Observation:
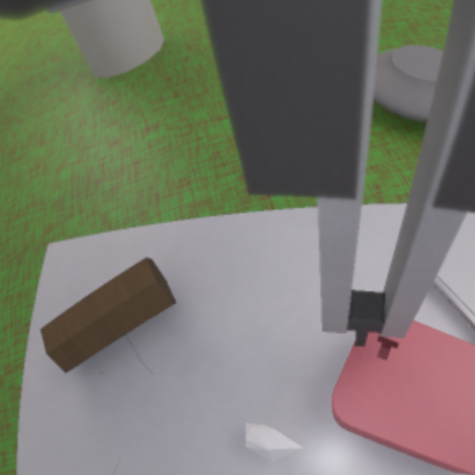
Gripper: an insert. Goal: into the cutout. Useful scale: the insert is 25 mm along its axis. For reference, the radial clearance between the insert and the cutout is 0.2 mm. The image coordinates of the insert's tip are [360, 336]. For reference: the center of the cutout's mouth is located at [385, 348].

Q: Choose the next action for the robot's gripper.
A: Swing the insert's back end 2.9° towards the camera, pivoting on its tip. Roll it 18.2° clockwise, as seen from its back end. Move the insert 9.5 mm right. Then guide it straight in.
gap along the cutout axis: 4.1 mm
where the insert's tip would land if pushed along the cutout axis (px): [359, 340]
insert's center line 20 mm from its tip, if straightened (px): [364, 315]
